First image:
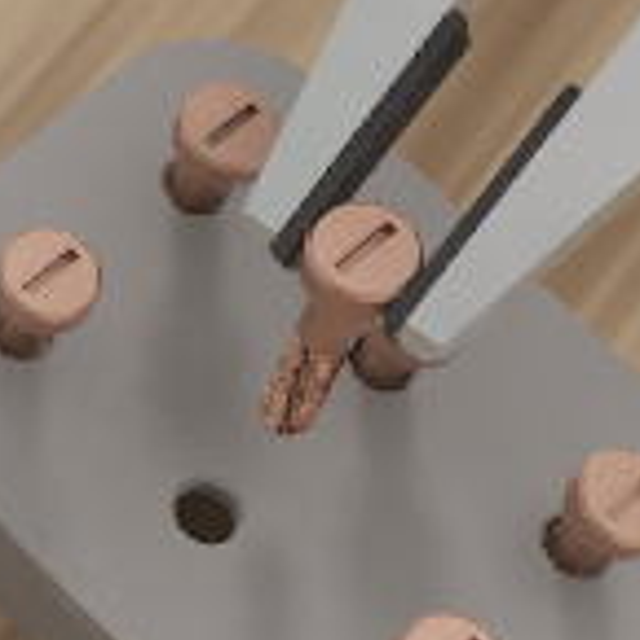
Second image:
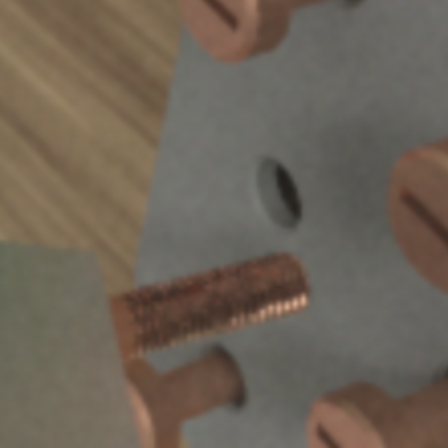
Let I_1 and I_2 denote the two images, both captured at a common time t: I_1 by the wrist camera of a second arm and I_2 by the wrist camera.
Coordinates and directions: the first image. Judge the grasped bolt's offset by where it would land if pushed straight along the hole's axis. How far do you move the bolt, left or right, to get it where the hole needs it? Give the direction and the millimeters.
6.2 mm left
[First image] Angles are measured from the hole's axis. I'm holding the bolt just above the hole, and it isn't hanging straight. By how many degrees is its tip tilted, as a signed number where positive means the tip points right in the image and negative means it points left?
6°
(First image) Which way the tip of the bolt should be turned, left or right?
It should be turned to the left.
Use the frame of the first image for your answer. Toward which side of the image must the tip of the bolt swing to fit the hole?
Left
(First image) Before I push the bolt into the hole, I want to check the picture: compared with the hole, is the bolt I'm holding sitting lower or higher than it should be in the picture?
higher
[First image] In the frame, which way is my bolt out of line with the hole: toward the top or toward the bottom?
top
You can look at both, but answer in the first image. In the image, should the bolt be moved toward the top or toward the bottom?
Bottom
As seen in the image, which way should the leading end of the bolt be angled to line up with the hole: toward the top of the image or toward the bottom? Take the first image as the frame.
top
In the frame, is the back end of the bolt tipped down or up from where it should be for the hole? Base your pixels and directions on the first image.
up
